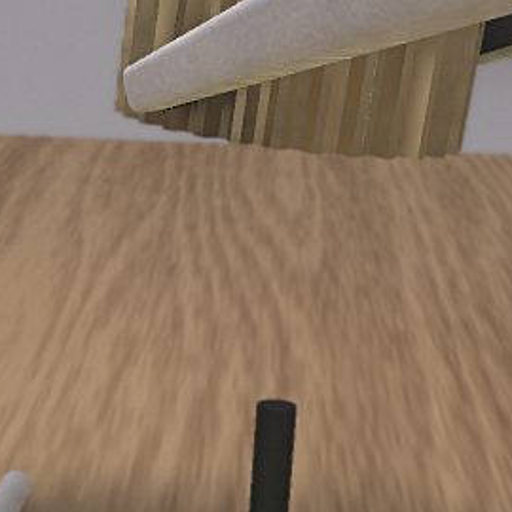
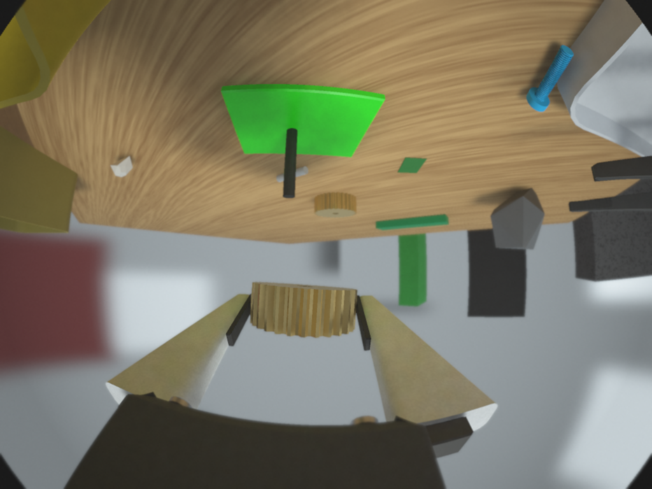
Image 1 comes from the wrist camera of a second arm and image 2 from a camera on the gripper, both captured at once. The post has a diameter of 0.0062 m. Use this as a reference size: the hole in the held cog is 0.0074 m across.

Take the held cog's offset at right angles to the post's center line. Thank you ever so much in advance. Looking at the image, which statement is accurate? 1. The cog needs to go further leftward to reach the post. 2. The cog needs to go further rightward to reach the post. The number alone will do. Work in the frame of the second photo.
1
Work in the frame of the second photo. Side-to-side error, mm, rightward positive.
8.2 mm
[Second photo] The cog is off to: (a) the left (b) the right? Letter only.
b
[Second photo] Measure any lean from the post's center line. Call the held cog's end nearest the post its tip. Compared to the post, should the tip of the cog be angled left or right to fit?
Left.
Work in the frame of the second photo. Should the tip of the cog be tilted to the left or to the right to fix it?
The tip should be tilted to the left.
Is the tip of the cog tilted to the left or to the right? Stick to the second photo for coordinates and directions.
The tip is tilted to the right.
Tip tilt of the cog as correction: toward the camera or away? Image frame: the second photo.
As correction, the tip should be tilted 3° toward the camera.
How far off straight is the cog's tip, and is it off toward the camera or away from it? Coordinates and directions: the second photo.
3°, away from the camera
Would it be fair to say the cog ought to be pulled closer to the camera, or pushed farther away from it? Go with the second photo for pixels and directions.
pushed
